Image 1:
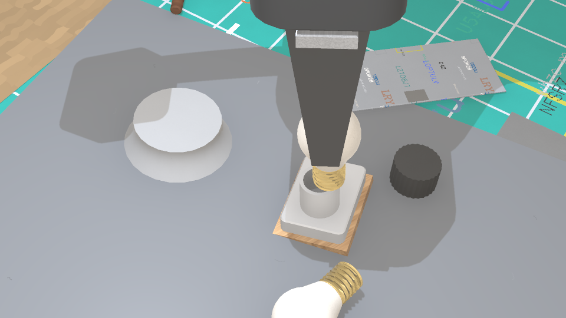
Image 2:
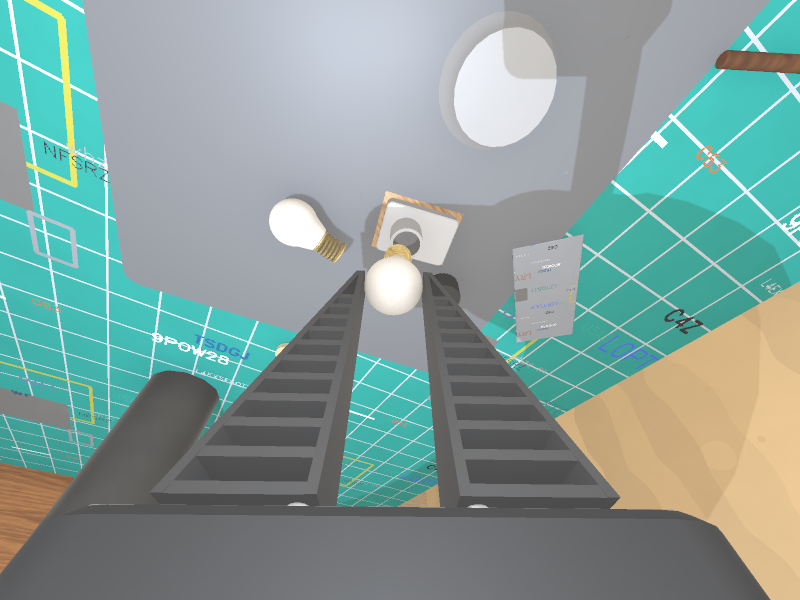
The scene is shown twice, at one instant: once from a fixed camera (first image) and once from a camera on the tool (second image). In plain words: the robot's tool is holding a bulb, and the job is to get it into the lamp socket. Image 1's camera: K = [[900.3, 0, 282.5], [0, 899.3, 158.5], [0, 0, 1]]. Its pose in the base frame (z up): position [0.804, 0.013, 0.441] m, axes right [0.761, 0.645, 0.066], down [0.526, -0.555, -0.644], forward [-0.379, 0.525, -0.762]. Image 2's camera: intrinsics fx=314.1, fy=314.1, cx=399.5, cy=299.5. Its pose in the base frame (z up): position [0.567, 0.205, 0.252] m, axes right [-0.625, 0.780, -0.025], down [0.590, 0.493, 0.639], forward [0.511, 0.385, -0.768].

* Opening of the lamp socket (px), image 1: (319, 179)
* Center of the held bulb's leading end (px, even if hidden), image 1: (328, 178)
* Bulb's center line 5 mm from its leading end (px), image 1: (328, 173)
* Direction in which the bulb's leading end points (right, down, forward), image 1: [0.04, 0.62, 0.78]
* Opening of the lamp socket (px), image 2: (406, 244)
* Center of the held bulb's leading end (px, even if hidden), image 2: (398, 255)
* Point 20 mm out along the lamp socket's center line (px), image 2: (407, 258)
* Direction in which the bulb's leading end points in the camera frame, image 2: [0.06, -0.56, 0.83]
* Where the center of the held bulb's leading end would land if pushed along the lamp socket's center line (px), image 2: (398, 251)
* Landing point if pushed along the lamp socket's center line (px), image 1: (328, 187)
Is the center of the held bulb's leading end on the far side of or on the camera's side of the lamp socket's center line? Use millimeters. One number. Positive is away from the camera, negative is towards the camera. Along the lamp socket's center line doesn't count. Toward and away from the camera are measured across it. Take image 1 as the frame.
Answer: -5.2
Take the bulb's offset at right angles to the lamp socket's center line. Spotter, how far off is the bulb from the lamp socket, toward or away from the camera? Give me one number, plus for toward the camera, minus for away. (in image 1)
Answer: +5.2 mm
